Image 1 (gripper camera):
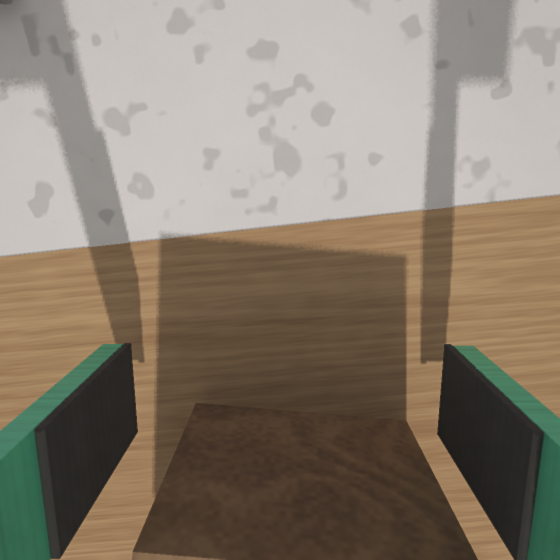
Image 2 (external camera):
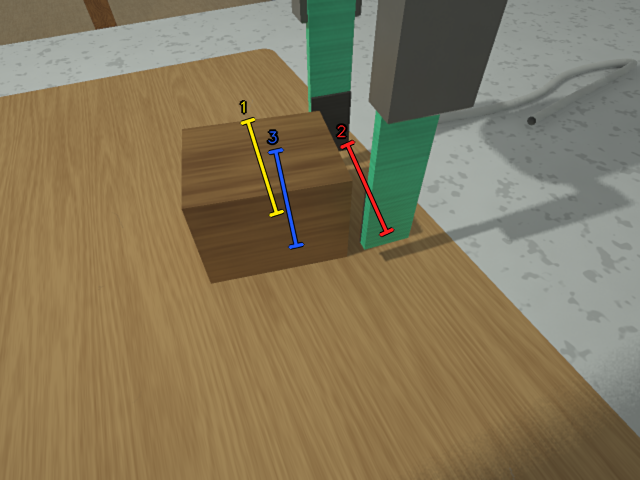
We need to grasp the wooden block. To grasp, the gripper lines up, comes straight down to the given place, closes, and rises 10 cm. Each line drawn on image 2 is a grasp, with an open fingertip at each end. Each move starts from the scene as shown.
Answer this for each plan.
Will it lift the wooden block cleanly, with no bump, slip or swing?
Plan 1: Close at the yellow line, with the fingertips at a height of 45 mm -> Yes.
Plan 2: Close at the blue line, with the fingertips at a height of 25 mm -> Yes.
